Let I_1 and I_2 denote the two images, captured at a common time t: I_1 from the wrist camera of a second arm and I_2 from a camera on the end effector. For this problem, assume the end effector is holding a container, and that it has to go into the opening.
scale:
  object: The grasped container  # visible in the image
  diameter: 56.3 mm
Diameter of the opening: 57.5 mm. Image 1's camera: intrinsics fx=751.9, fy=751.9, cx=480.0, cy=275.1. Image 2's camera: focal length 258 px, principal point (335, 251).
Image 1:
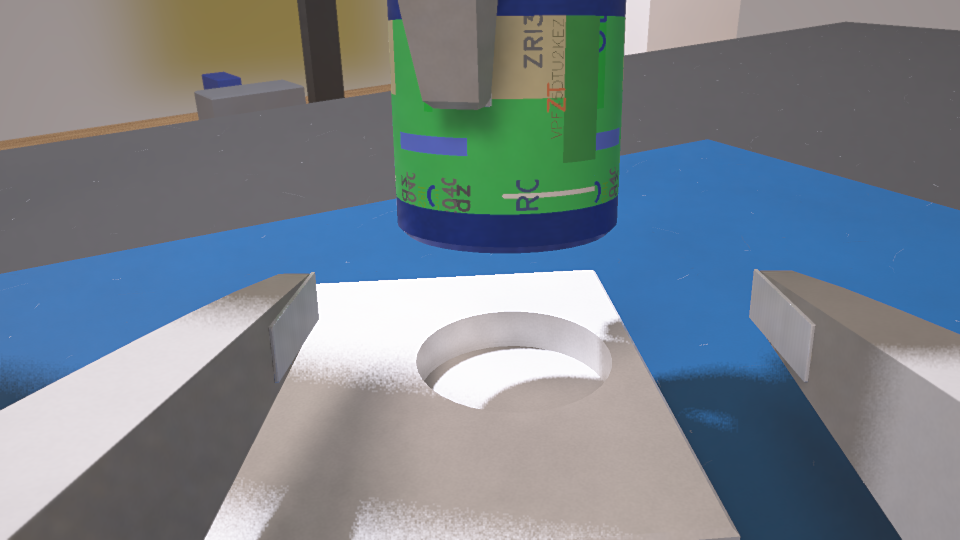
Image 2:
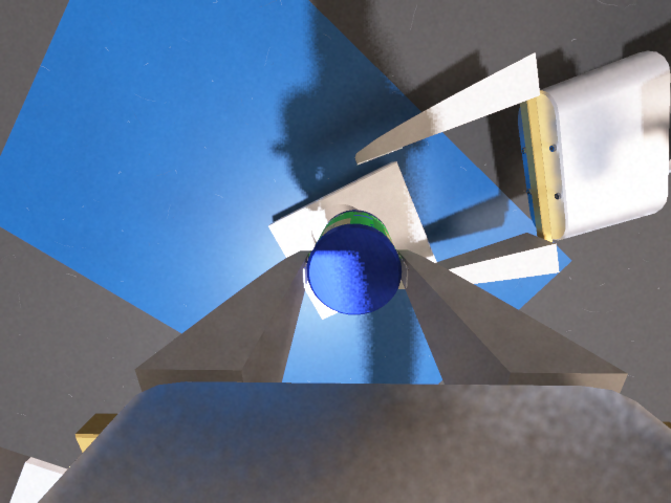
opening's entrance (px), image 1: (513, 356)
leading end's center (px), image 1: (506, 226)
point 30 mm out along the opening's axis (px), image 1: (513, 262)
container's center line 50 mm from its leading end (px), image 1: (506, 23)
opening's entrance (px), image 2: (340, 233)
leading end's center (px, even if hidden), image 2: (354, 243)
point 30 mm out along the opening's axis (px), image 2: (342, 240)
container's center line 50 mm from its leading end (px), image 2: (353, 266)
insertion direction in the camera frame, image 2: [-0.03, -0.28, 0.96]
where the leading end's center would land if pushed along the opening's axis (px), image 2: (350, 232)
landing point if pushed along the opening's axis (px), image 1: (507, 372)
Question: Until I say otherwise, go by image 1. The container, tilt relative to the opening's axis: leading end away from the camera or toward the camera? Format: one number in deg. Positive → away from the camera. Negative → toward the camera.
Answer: -7
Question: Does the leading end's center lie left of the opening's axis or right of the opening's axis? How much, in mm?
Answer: left, 1.8 mm
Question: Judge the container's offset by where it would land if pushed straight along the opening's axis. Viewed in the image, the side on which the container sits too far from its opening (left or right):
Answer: Left
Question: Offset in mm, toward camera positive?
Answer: 9.1 mm
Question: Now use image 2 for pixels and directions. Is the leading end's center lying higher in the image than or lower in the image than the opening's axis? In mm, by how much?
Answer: higher, 1.3 mm
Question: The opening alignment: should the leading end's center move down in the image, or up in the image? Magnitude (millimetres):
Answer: down, 1.3 mm
